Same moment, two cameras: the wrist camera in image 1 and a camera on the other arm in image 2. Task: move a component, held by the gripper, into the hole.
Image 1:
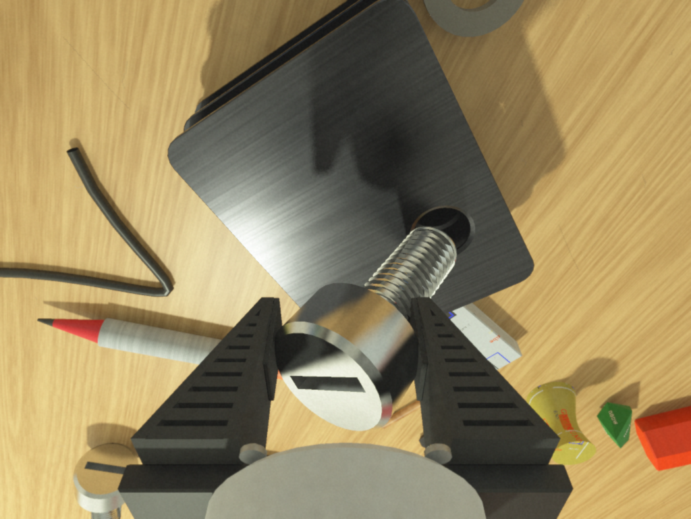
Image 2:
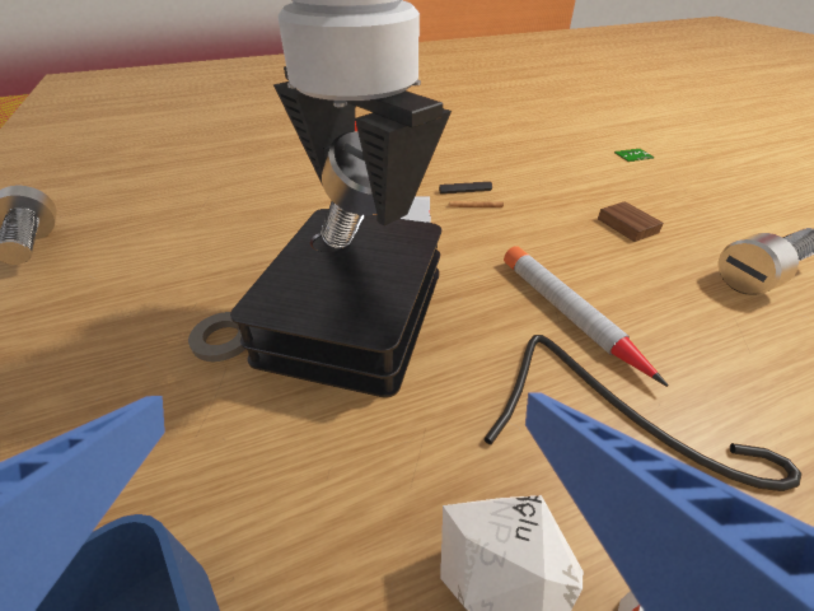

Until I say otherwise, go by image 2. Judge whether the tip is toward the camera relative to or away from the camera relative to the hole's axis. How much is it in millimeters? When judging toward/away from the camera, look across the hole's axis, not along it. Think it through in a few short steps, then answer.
Image 2: tip at (336, 235), hole at (329, 241)
Image 1: tip at (432, 248), hole at (442, 233)
Let g be the gap along the axis, d the offset away from image 2's camera, and s the offset to the right in image 2
s ≈ 5.0 mm
In image 2 it looks 3.1 mm out along the axis: 0.84 g + 0.55 d - 0.01 s = 3.1
In image 1 it looks -4.9 mm across the axis (right is positive): 0.62 d - 0.78 s = -4.9
Solving: g = 4.8 mm, d = -1.6 mm
So: toward, 1.6 mm
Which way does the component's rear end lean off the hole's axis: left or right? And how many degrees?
right, 16°
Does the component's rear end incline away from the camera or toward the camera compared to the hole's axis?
toward
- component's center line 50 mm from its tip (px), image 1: (364, 333)
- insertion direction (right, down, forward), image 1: [0.00, -0.60, 0.80]
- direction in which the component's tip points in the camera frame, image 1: [0.52, -0.52, 0.68]
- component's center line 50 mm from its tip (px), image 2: (357, 186)
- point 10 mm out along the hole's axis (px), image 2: (327, 227)
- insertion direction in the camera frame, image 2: [0.00, 0.75, 0.66]
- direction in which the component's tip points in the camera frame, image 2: [-0.37, 0.39, 0.84]
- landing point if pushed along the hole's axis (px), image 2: (337, 241)
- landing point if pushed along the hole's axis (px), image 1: (430, 241)
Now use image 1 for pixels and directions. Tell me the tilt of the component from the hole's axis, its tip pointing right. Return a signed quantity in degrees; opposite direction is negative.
30
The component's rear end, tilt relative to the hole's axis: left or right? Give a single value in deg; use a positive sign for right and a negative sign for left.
-30
